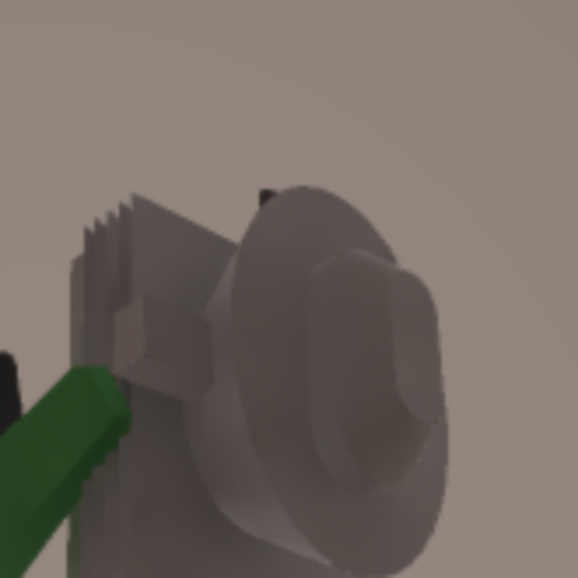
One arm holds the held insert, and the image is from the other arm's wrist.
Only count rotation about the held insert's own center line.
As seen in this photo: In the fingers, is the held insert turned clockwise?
Yes
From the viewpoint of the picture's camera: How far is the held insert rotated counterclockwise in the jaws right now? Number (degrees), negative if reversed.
-16.1
